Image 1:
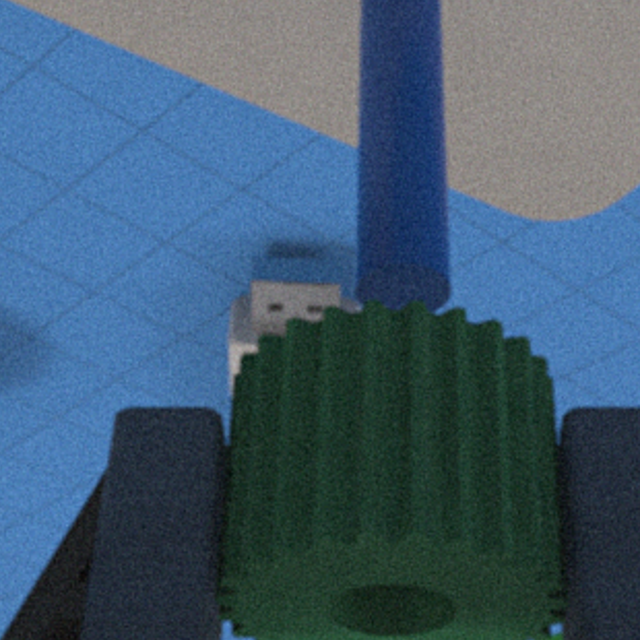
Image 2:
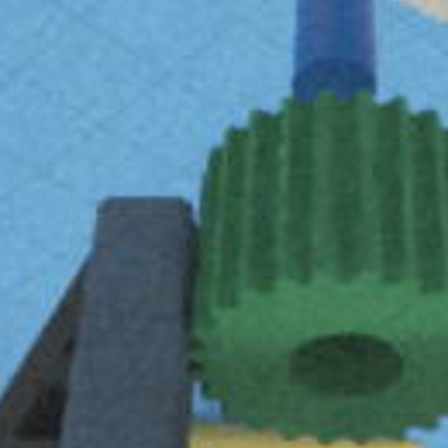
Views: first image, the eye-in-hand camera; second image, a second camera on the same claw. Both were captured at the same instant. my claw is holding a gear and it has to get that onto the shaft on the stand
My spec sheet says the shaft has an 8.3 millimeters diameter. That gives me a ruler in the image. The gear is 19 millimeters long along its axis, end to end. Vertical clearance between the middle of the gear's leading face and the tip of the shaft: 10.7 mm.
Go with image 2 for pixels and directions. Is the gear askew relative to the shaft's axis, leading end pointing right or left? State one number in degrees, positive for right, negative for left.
-0.6

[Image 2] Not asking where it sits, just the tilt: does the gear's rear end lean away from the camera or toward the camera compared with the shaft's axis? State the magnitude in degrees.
toward, 0.8°

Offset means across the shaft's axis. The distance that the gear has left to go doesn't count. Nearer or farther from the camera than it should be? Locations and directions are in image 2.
farther

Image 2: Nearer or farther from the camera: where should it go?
nearer

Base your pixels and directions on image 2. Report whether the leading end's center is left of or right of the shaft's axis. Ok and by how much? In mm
right, 1 mm

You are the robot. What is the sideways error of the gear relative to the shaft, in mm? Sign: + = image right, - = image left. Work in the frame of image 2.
+1 mm
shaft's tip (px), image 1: (403, 291)
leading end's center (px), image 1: (393, 389)
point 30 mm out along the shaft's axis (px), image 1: (406, 627)
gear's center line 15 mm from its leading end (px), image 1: (391, 564)
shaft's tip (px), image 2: (334, 87)
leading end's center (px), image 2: (343, 185)
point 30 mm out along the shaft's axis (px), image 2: (331, 365)
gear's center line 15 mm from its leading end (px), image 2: (344, 328)
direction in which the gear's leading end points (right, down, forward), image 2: [-0.01, -0.68, 0.74]
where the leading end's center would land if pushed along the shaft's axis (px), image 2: (344, 98)
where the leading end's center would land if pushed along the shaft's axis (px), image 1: (392, 281)

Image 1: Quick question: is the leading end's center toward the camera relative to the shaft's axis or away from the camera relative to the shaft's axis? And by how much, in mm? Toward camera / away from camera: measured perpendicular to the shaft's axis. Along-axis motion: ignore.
toward, 2 mm

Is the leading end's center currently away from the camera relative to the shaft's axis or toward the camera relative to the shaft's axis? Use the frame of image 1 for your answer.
toward
